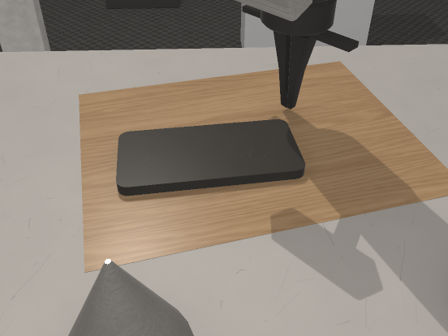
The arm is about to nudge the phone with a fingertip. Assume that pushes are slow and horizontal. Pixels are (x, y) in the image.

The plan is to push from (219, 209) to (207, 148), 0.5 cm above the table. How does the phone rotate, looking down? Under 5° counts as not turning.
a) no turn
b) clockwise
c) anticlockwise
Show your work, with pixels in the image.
In the image, it goes mostly up.
The center of mass is at (208, 154).
The push's line passes through the center of mass.
Pushing up, through the center of mass, slides it with almost no turn.
Answer: a
